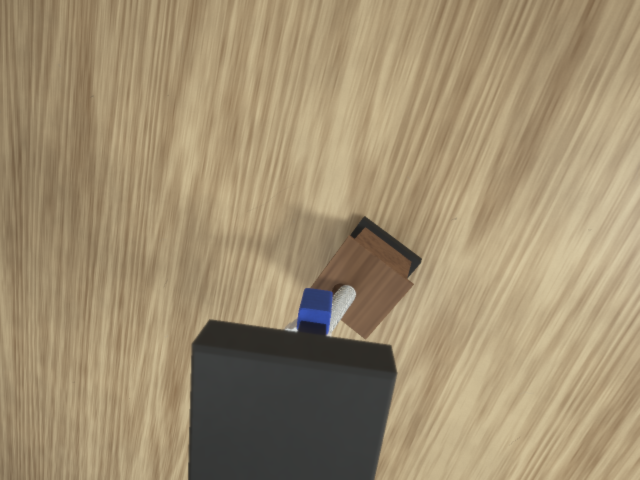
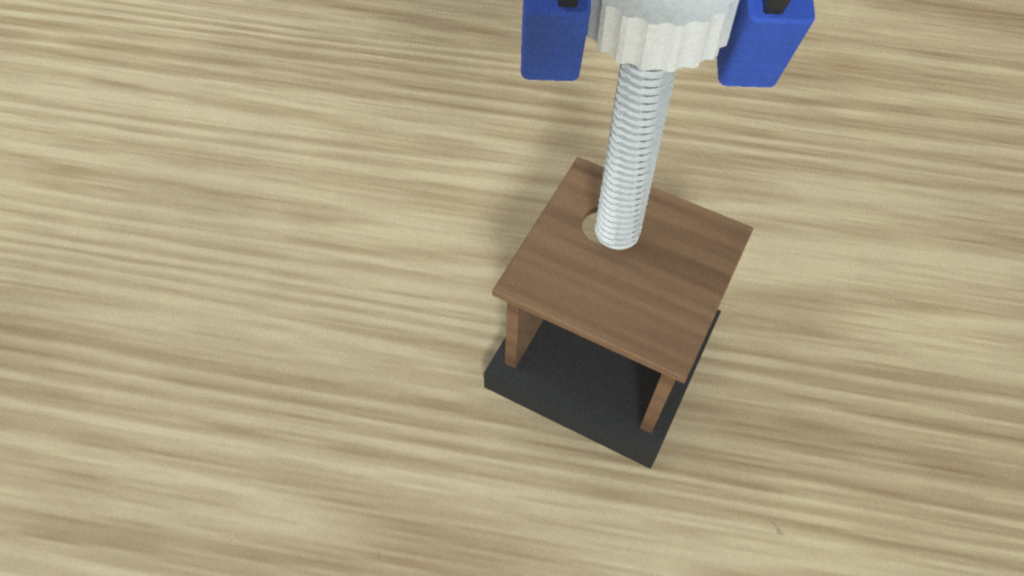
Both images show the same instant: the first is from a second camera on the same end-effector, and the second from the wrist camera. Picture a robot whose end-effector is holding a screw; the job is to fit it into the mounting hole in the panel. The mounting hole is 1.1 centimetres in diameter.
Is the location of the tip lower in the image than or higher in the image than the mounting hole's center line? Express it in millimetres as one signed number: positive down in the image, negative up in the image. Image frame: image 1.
-1.4

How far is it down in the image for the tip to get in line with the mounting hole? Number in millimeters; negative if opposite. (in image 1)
1.4

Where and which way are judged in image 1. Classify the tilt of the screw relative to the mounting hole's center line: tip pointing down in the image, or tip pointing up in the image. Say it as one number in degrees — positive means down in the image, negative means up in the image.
-1

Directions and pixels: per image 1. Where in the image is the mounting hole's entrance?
(341,292)

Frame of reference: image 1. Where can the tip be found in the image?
(347,293)

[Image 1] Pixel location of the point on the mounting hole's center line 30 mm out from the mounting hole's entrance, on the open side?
(325,316)

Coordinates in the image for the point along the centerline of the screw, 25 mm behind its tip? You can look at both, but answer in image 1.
(332,312)

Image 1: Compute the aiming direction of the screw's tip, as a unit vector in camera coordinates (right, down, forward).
[0.34, -0.23, 0.91]

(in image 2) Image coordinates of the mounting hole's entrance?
(606,225)

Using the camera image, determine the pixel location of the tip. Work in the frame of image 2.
(617,233)

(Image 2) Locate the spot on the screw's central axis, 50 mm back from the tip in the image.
(651,46)

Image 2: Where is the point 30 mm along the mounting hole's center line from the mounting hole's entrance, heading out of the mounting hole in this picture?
(625,132)

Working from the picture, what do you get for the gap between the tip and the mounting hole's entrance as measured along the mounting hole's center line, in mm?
2.7 mm

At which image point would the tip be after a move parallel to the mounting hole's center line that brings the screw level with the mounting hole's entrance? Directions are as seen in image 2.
(615,240)

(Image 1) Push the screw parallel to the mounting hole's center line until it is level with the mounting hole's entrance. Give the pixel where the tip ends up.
(348,291)

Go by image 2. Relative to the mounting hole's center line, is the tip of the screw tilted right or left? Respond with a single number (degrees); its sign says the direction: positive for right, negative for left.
1

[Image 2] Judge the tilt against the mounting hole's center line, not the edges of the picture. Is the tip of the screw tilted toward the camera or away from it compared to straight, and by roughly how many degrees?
Toward the camera, 2°

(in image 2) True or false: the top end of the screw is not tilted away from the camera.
False
